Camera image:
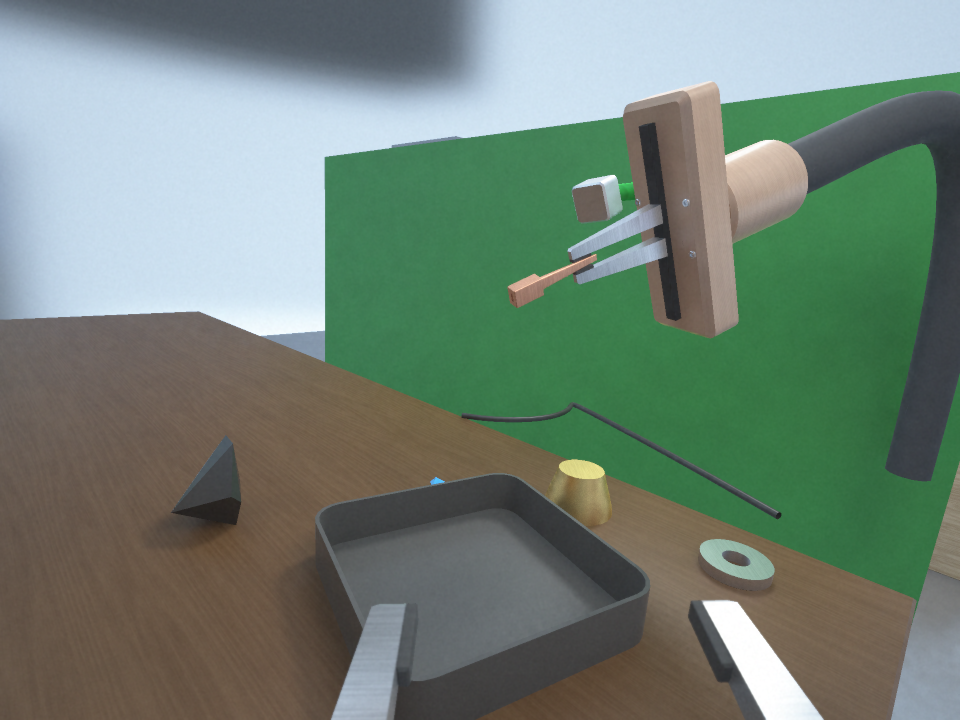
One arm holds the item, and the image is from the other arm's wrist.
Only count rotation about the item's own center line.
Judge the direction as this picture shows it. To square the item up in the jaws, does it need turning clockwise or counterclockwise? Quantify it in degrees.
counterclockwise, 16.4 degrees
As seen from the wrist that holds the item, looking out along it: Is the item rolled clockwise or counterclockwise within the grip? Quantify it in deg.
counterclockwise, 16.4 degrees
